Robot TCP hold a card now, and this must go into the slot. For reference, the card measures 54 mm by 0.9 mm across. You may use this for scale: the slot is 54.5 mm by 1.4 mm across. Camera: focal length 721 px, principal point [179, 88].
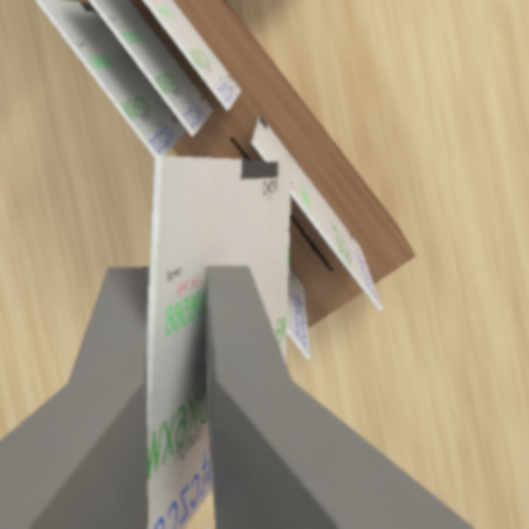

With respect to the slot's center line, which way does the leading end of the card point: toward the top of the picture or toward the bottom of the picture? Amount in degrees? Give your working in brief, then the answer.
Leading end at [286, 274]
50 mm back along its center line: [227, 313]
If it were straight, that would be at [288, 371]
The difference has a component of 49.8 px toward the top of the picture
At about 5.56 px/mm, that's 49.8 / 5.56 = 9.0 mm
Its back end leans asin(9.0 / 50) = 10° that way, so its leading end points toward the bottom of the picture
Answer: 10° down
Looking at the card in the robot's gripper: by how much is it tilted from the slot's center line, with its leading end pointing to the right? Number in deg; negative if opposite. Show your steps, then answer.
Leading end at [286, 274]
50 mm back along its center line: [227, 313]
If it were straight, that would be at [288, 371]
The difference has a component of 61.9 px to the left
At about 5.78 px/mm, that's 61.9 / 5.78 = 10.7 mm
Its back end leans asin(10.7 / 50) = 12° that way, so its leading end points to the right
Answer: 12
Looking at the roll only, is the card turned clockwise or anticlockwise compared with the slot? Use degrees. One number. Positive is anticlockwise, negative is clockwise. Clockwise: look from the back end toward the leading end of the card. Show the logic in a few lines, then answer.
Across its leading end, its midline runs from [283, 384] to [289, 167]
Matched to the slot, that would run from [350, 370] to [227, 185]
So it's rolled about 37° clockwise
Answer: -37
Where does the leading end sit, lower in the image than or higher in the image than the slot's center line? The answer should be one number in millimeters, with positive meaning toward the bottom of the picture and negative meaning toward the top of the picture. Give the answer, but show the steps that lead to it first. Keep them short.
Leading end at [286, 274], slot at [281, 203]
Gap along the axis ≈ 64.5 mm
Pushed straight in, it lands at [285, 208]
Its miss has a component of 5.1 px toward the bottom of the picture
Scale that way ≈ 2.99 px/mm
Offset = 5.1 / 2.99 = 1.7 mm
Answer: 1.7
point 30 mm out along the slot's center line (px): [281, 228]
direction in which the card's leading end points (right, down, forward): [0.35, 0.10, 0.93]
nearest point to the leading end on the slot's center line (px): [280, 267]
